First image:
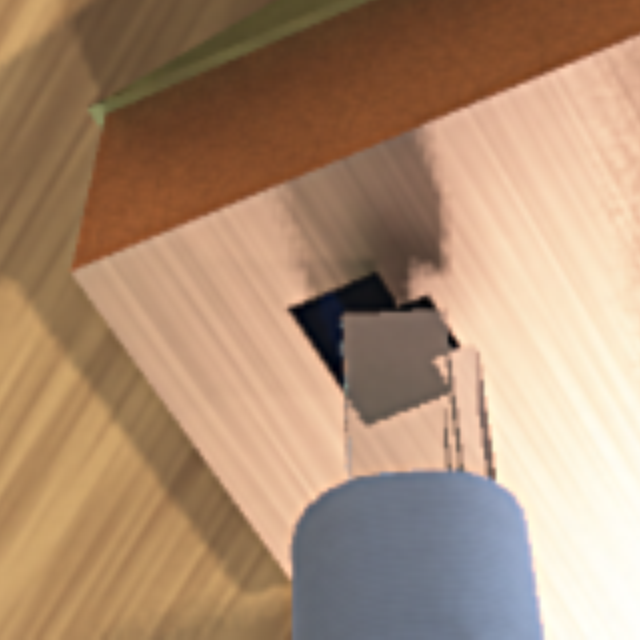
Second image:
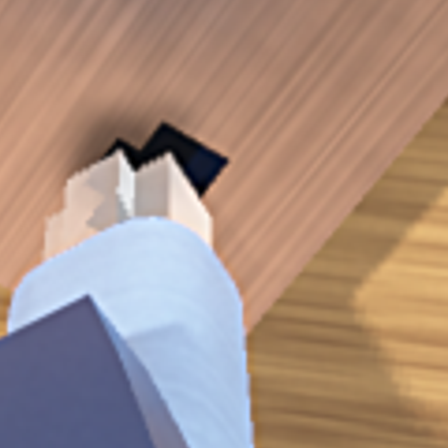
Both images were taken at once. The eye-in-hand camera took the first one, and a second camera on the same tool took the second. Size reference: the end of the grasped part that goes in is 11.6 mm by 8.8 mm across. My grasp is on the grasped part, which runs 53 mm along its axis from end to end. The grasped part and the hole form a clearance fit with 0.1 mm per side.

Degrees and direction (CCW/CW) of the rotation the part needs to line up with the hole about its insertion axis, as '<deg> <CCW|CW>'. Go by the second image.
26 CCW
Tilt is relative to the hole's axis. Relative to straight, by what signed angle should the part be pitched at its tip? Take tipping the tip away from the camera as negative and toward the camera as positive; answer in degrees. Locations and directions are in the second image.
+3°
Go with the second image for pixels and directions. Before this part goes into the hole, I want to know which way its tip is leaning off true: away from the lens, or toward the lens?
Away from the lens
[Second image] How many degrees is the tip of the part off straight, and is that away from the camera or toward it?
3°, away from the camera
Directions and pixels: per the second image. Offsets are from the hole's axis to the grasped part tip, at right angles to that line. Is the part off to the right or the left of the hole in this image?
The left
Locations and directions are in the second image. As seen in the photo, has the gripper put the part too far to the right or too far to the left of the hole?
It has put it too far to the left.
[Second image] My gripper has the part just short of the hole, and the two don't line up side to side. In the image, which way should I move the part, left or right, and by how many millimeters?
Right, 2.4 mm
